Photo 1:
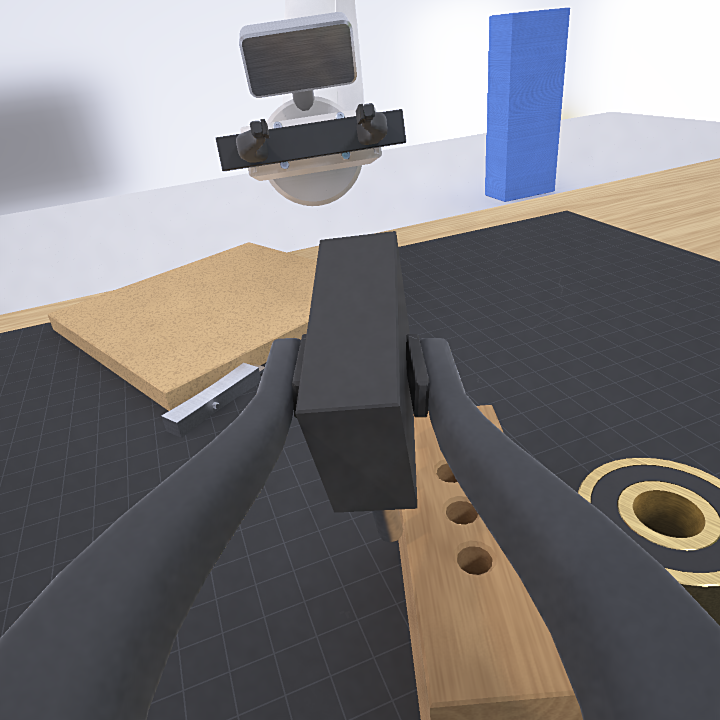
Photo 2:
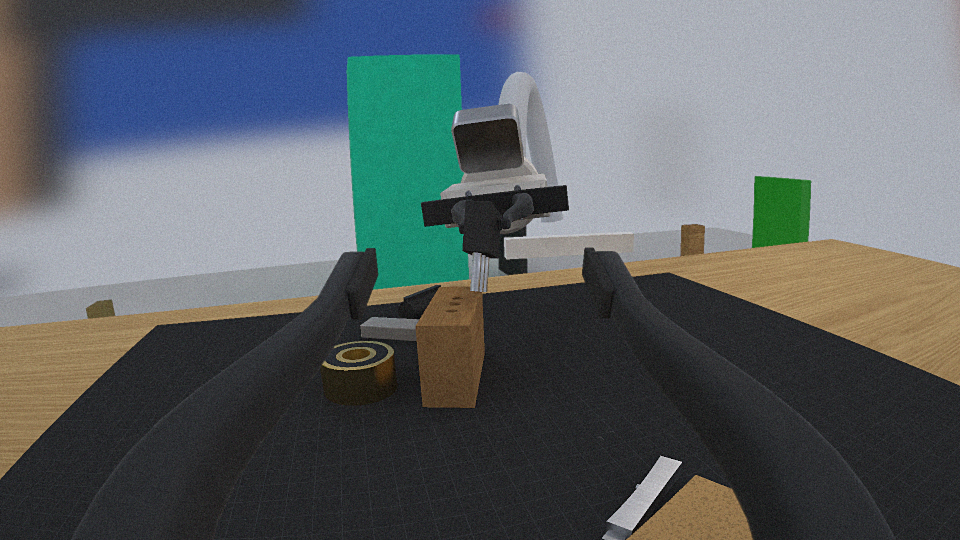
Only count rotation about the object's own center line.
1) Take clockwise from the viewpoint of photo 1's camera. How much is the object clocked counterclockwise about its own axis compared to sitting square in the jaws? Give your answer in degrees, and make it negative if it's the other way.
-2
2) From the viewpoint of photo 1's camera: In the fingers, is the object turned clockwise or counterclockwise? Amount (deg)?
clockwise, 2°
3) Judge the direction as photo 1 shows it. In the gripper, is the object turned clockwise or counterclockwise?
clockwise
